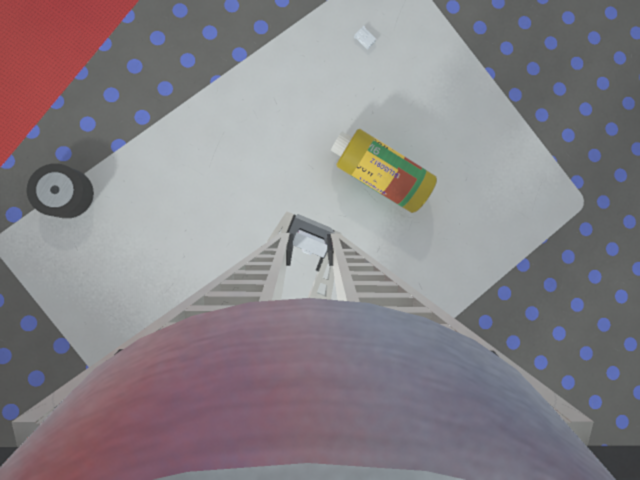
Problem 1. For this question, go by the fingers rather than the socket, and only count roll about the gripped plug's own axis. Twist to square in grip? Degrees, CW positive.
-22°
